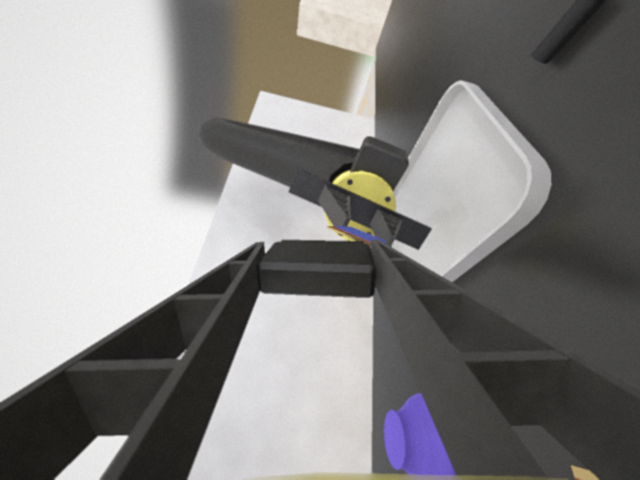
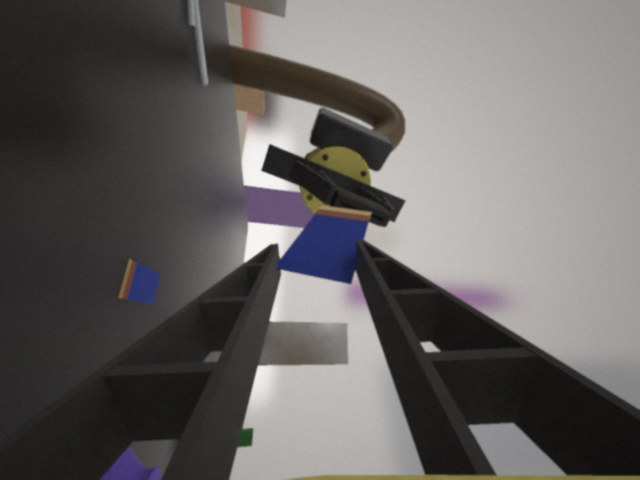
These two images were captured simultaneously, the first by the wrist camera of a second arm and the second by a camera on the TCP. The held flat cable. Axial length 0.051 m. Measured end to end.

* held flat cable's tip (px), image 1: (351, 237)
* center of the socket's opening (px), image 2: (361, 211)
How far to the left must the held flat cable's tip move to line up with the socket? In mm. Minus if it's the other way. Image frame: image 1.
11.0
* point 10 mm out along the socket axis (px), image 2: (365, 216)
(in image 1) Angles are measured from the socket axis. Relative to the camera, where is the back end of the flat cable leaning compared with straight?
Away from the camera
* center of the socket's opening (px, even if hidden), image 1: (322, 249)
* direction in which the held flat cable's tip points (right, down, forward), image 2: [0.29, -0.48, 0.83]
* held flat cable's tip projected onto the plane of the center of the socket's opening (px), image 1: (352, 250)
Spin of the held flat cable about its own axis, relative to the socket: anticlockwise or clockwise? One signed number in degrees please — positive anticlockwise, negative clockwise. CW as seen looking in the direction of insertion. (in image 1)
19
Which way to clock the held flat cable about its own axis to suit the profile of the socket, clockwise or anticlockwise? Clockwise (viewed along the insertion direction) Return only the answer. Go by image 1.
clockwise
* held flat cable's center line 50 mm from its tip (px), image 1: (367, 233)
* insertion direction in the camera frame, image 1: [-0.10, 0.34, -0.94]
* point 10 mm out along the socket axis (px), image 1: (324, 240)
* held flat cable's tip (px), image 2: (345, 209)
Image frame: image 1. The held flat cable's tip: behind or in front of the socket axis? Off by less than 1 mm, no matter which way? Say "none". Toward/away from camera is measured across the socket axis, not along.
none
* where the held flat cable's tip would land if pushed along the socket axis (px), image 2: (342, 203)
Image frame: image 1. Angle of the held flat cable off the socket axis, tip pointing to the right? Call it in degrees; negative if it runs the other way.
-14
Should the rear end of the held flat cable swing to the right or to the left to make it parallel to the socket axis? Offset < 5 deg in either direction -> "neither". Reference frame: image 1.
left
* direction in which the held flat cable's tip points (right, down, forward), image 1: [-0.31, 0.06, -0.95]
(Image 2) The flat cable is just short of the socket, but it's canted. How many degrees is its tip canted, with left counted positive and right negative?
-18°
